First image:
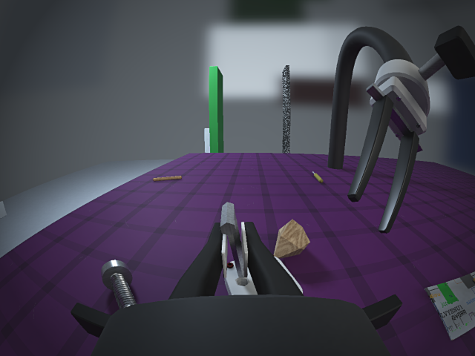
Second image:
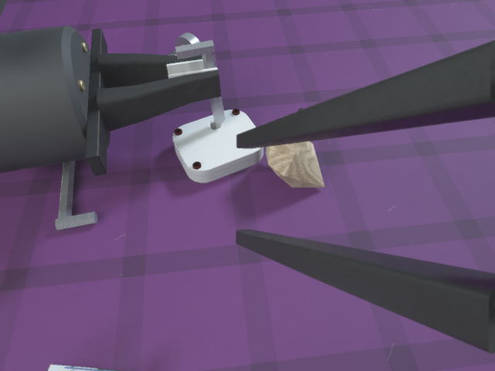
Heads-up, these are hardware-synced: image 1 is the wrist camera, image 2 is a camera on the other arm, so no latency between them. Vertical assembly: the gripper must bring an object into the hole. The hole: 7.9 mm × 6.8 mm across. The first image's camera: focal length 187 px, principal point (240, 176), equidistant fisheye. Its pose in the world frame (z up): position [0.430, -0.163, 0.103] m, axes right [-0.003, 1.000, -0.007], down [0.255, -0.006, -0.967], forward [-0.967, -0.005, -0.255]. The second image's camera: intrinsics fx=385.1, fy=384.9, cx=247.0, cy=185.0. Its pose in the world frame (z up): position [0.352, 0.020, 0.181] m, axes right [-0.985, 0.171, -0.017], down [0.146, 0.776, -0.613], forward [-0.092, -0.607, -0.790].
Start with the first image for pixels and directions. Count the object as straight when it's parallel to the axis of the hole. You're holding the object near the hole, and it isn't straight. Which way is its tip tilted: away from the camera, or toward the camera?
away
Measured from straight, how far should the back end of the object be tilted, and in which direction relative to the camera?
3°, away from the camera
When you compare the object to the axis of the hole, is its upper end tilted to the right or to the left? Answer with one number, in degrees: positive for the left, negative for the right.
9
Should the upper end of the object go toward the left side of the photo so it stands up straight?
No
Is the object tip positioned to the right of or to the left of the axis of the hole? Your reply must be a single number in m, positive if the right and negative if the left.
0.0004
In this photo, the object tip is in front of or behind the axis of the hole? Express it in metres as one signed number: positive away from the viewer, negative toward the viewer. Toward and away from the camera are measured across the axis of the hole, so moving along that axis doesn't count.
0.0033
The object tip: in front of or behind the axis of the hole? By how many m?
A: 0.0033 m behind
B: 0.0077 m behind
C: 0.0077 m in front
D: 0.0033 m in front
A
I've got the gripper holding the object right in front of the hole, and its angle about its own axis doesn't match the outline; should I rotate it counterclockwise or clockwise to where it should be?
Rotate it 14° counterclockwise.
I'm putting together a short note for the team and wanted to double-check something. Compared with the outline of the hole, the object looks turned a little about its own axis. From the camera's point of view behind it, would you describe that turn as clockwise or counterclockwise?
Clockwise
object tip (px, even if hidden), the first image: (243, 274)
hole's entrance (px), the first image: (242, 281)
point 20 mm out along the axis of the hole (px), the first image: (242, 258)
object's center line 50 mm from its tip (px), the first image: (227, 207)
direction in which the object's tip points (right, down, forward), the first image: [0.16, 0.94, 0.30]
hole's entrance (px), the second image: (214, 124)
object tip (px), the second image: (219, 120)
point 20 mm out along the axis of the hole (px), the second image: (212, 100)
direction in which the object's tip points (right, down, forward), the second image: [0.10, 0.72, 0.69]
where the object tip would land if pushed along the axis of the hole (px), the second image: (220, 124)
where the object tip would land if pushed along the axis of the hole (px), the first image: (243, 277)
